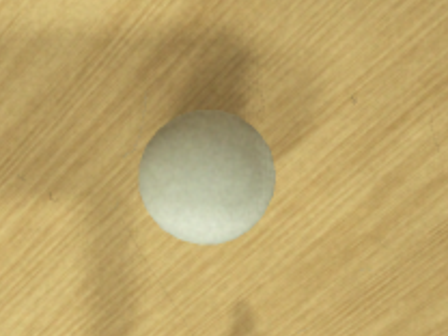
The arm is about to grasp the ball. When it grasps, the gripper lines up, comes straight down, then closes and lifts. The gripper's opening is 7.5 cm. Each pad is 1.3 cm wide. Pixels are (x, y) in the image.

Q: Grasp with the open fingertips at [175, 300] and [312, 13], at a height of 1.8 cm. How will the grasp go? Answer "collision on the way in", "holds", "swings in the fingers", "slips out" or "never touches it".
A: holds
